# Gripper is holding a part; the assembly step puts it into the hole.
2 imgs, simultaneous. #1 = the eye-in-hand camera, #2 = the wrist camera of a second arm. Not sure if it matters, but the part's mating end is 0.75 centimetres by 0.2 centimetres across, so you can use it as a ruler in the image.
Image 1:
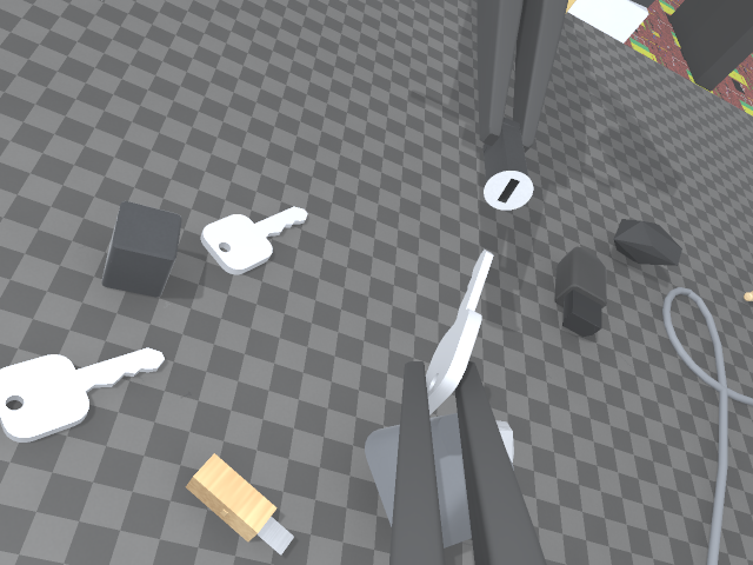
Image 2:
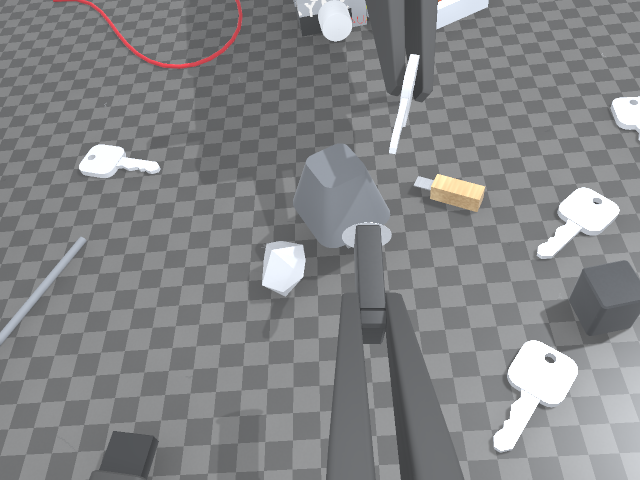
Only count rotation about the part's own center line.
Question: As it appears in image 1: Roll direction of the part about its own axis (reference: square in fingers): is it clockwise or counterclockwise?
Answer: clockwise

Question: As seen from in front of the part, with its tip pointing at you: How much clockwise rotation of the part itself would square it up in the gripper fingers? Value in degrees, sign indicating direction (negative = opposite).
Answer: 19

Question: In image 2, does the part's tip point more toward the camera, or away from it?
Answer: toward
